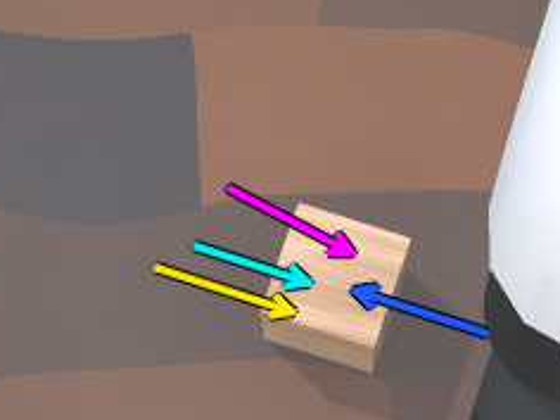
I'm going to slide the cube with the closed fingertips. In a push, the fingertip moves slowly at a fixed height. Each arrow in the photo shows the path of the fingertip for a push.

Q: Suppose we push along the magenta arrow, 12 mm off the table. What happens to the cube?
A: It slides, and turns clockwise by about 35° (seen from above).
